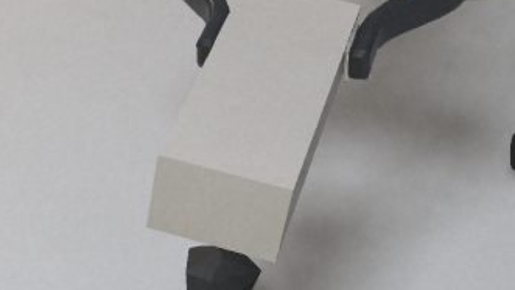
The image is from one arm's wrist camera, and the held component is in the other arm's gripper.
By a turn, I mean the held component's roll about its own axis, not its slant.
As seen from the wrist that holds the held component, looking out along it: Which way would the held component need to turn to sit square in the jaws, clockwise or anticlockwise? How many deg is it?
clockwise, 11°
